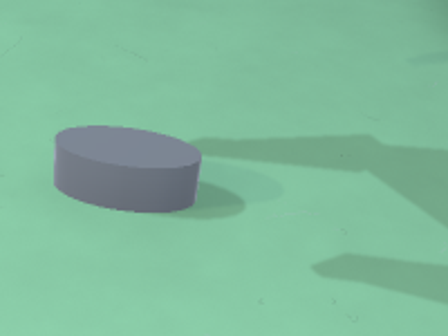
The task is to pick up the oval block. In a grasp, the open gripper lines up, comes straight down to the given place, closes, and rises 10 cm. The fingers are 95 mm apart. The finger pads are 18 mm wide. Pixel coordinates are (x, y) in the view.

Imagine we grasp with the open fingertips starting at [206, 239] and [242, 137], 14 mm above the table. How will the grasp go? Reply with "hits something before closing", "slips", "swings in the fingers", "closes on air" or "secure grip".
closes on air
